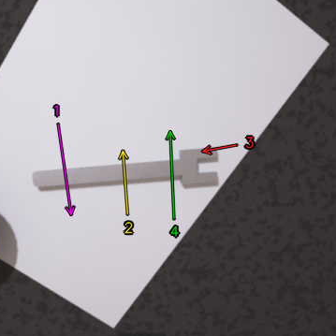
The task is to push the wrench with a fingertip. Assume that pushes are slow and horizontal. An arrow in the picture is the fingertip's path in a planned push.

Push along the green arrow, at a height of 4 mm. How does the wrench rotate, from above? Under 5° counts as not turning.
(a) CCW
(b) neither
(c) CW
a
